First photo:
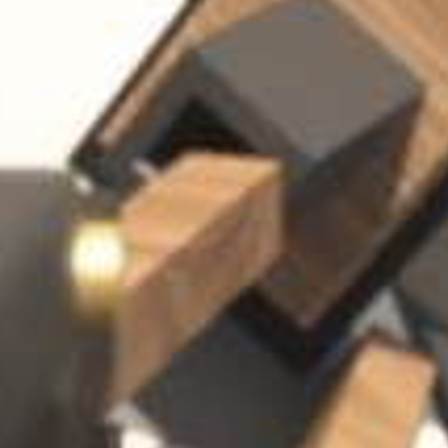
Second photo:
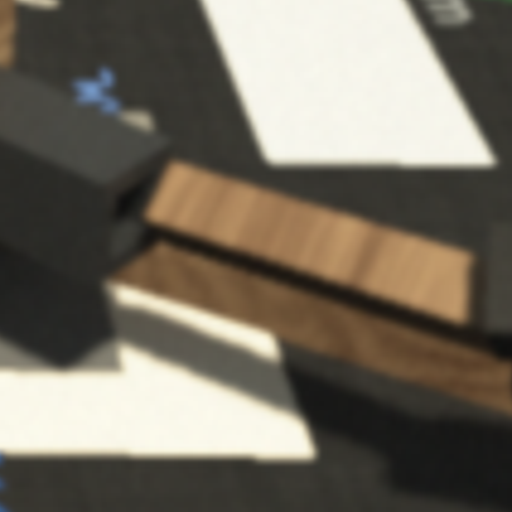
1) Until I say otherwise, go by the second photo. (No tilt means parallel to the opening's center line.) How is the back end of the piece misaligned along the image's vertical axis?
Tilted up
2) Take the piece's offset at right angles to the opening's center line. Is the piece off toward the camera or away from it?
away
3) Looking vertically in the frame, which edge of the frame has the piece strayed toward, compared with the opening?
The top edge
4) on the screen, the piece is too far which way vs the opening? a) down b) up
b
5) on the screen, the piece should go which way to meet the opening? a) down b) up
a
